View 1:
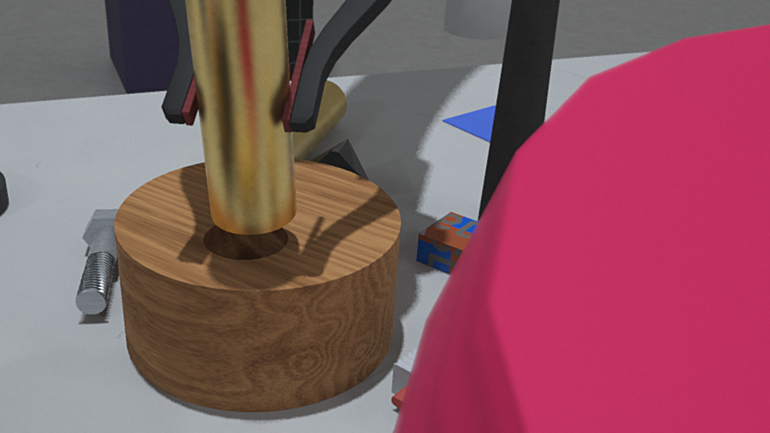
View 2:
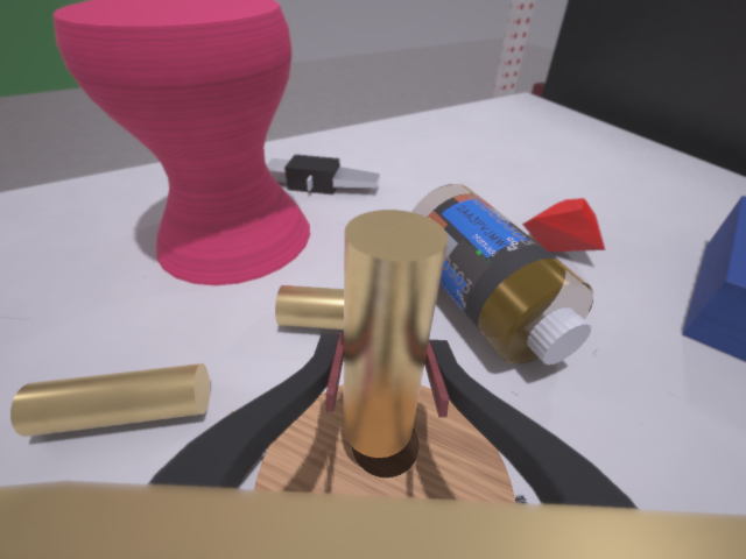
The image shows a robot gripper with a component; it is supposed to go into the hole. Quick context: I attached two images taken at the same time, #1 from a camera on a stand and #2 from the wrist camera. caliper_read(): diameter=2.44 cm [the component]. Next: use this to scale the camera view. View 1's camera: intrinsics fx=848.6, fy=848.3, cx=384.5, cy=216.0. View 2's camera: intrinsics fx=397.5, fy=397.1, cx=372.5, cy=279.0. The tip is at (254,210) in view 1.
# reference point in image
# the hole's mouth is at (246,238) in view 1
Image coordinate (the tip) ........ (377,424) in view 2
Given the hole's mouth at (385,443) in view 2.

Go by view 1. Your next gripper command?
Swing the component's upper end 3.4 degrees right and 4.8 degrees away from the camera, pivoting on its tip. Move the component 2.5 mm left and 2.3 mm away from the camera. Then push it straight in.
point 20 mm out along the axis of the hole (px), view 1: (244,176)
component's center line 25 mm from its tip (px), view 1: (247,133)
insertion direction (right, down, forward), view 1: [-0.06, 0.88, 0.47]
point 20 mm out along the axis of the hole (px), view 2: (387,414)
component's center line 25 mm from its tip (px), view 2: (382,377)
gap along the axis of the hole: 10.3 mm
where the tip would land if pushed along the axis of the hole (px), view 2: (377,438)
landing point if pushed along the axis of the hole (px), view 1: (254,242)

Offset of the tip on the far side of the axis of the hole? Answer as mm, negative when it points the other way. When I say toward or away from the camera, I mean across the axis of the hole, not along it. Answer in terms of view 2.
1.5

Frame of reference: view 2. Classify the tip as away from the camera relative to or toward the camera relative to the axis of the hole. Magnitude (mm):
1.5 mm away
